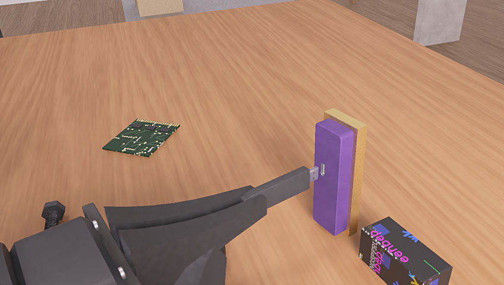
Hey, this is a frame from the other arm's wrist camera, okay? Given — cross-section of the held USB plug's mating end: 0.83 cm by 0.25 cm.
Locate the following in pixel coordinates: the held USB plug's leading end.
(316, 172)

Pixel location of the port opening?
(322, 169)

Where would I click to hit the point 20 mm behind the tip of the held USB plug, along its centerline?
(287, 185)

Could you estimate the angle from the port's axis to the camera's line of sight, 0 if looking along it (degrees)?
55.8°

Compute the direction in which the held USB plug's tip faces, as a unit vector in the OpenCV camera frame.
[0.83, -0.32, 0.45]

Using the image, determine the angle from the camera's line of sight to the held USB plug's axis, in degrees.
56.9°

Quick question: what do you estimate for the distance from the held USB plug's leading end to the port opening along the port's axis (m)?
0.0041 m

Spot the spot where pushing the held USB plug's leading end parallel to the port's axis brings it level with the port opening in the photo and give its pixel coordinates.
(322, 169)

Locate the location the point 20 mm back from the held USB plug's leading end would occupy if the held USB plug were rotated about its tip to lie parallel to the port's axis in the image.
(288, 185)

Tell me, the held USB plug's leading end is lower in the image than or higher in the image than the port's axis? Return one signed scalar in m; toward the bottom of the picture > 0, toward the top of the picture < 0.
0.0000

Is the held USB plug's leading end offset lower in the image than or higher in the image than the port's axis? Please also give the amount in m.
0.0000 m

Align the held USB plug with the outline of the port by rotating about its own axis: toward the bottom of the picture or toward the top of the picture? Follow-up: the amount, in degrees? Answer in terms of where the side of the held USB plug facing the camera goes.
Can't tell exactly from this view: probably between 13.0° up and 15.0° down. I'd look again from closer, or from another side.

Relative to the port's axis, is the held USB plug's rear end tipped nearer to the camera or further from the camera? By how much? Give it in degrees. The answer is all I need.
further, 0.2°
